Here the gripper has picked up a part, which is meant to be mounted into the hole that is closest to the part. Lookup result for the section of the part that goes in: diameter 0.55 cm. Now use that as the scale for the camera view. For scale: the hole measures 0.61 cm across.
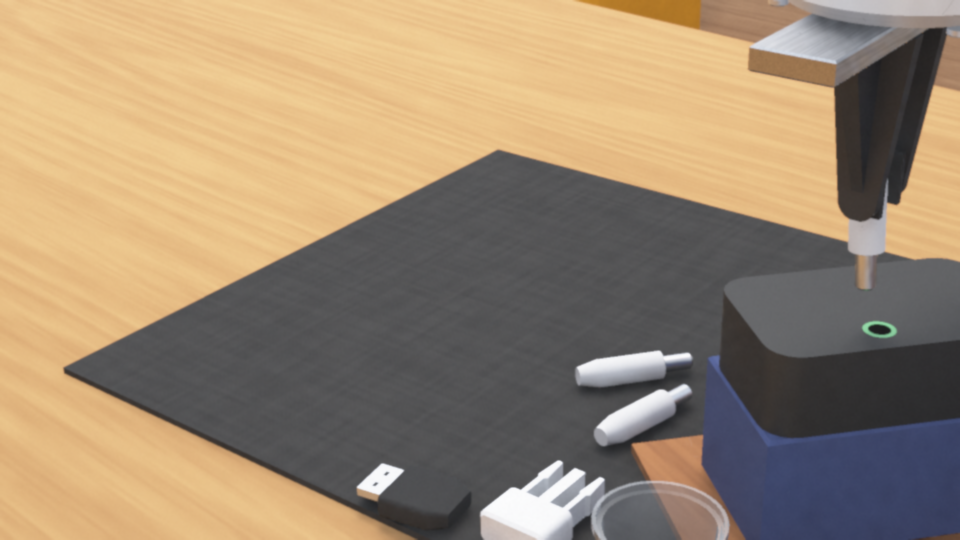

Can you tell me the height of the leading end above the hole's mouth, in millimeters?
11 mm
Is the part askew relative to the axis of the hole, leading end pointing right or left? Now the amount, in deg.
Right, 4°
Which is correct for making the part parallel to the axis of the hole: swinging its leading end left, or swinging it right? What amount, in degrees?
Left, 4°
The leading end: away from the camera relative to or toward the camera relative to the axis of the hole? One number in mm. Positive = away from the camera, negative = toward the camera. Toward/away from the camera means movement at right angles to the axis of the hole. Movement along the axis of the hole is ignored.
+1
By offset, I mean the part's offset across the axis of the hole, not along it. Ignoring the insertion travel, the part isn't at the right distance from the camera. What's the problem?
It's too far from the camera.
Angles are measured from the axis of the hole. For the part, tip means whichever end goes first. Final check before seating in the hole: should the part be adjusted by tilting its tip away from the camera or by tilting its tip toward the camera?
It should be adjusted by tilting its tip 4° away from the camera.
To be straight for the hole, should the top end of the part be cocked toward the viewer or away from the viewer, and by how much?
Toward the viewer, 4°
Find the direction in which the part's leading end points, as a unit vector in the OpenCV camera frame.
[0.07, 0.93, 0.36]
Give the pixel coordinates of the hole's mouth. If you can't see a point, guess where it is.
[879, 329]
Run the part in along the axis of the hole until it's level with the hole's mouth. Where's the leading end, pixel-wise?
[861, 325]
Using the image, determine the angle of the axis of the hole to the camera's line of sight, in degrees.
62°
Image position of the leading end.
[865, 288]
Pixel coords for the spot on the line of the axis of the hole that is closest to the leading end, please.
[884, 292]
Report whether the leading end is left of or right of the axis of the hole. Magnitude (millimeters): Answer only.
Left, 5 mm
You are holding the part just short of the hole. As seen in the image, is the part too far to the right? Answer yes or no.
No
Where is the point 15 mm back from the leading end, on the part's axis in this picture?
[867, 234]
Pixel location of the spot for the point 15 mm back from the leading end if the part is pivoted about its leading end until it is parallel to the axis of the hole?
[871, 236]
